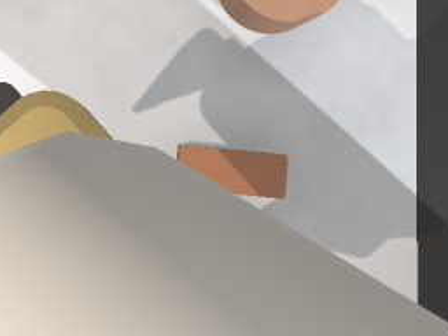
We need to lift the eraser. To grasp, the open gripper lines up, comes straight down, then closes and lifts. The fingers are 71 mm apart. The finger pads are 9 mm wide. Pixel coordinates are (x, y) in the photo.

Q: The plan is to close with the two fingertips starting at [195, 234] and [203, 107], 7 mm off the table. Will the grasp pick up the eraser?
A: Yes
